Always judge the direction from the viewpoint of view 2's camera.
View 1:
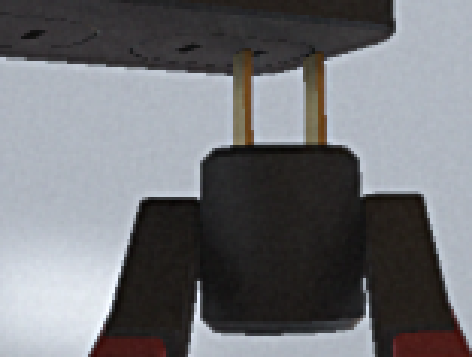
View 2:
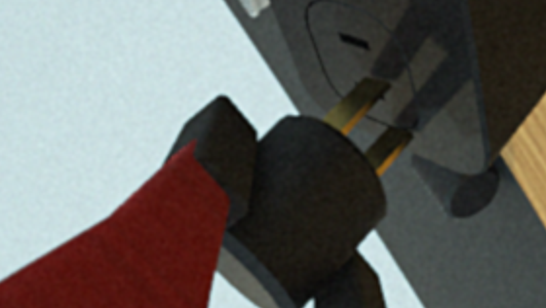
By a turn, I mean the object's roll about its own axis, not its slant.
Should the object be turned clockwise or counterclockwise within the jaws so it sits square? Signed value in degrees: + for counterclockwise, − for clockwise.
+21
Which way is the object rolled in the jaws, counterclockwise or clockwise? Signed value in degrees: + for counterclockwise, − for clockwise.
-21
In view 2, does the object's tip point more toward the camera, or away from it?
Away
